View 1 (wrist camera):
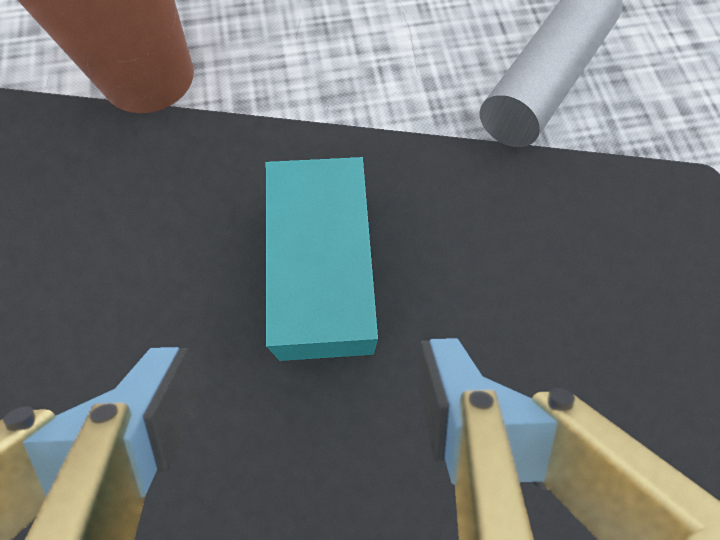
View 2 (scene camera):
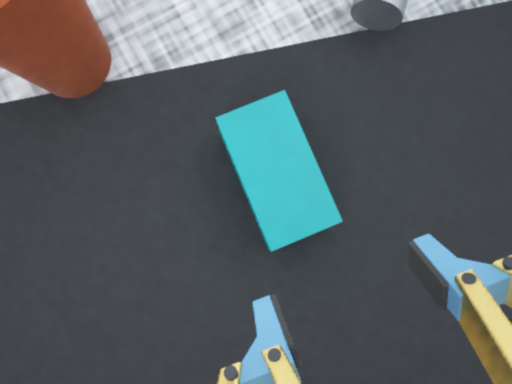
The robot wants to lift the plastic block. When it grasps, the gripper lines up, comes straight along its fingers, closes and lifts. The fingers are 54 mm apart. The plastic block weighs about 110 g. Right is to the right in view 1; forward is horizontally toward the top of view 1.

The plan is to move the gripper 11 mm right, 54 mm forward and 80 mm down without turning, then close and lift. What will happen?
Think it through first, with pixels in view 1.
Open fingertips: [290, 272] and [413, 269]
Their height above the table: 17 mm
Way in: a finger hits the plastic block at [266, 327].
Answer: A finger hits the plastic block on the way in.

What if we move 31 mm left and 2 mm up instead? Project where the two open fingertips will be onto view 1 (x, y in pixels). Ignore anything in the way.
[56, 371] and [288, 364]

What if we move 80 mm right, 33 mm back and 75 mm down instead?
[466, 490] and [610, 484]

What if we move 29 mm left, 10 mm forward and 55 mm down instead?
[164, 365] and [317, 360]

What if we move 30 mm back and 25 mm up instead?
[124, 534] and [446, 520]

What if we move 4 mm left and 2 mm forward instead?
[175, 366] and [400, 359]

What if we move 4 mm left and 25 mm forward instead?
[189, 275] and [398, 269]

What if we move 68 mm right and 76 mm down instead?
[427, 398] and [562, 394]
